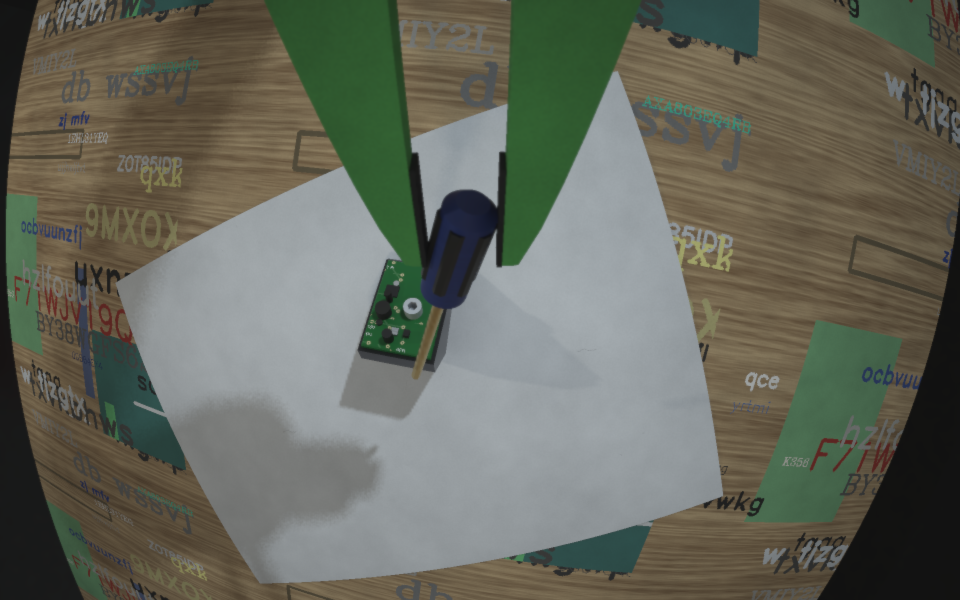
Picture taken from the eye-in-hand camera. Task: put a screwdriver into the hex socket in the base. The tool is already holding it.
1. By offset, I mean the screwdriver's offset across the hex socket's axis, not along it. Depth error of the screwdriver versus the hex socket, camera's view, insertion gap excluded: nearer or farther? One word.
nearer
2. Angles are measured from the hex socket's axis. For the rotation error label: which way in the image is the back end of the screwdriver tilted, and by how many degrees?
Right, 13.4°
